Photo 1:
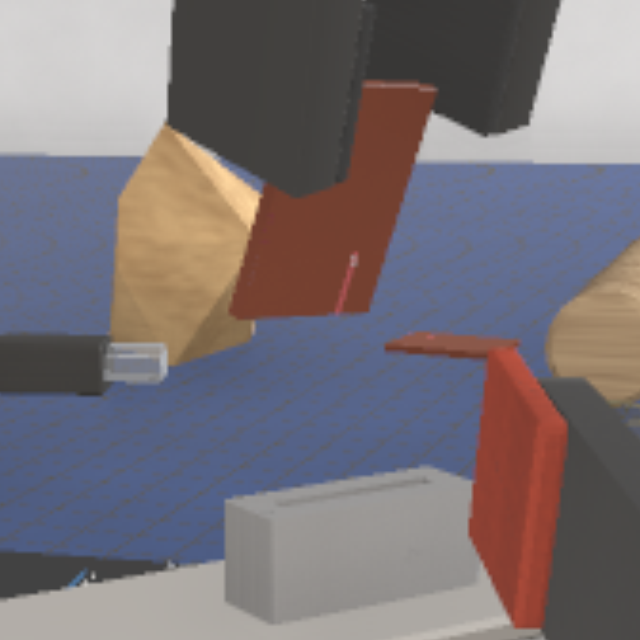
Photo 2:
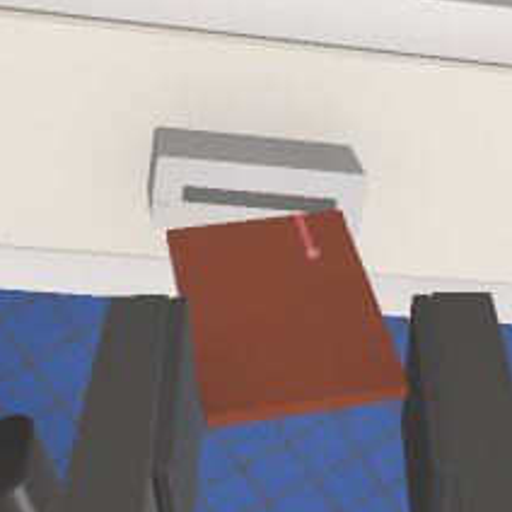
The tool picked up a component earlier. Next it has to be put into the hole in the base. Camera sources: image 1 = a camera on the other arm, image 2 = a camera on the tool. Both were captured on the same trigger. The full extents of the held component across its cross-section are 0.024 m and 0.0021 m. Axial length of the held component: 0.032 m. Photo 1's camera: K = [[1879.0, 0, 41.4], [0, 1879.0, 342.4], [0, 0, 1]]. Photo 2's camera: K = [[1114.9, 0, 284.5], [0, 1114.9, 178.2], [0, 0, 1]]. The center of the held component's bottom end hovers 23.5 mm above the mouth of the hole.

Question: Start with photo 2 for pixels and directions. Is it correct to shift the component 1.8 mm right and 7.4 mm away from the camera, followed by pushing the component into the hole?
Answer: Not yet. Tilt the component's back end 18° toward the camera, pivoting on its leading end. Twist it 10° clockwise, as seen from its back end. Then make that move, and push it straight in.
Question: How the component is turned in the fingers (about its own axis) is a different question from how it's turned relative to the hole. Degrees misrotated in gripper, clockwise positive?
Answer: +3°
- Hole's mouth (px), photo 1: (354, 492)
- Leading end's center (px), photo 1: (299, 313)
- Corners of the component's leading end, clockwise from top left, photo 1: (227, 314), (357, 307), (367, 313), (237, 320)
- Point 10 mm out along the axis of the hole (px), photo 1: (354, 418)
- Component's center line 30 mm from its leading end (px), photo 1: (363, 97)
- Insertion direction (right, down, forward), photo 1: [0.02, 0.98, 0.18]
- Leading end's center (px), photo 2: (254, 224)
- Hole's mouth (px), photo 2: (260, 200)
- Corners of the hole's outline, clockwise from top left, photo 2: (183, 185), (337, 199), (334, 214), (181, 201)
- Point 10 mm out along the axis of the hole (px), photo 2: (268, 226)
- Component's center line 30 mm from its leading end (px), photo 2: (305, 394)
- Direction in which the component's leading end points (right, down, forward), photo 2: [-0.22, -0.63, 0.75]
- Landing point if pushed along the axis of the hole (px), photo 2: (236, 162)
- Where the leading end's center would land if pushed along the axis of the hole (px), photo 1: (299, 486)
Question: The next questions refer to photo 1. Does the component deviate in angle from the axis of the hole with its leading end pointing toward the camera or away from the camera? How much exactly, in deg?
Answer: Away, 9°
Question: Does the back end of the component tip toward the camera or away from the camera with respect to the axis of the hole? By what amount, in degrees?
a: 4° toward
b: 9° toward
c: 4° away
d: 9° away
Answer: b
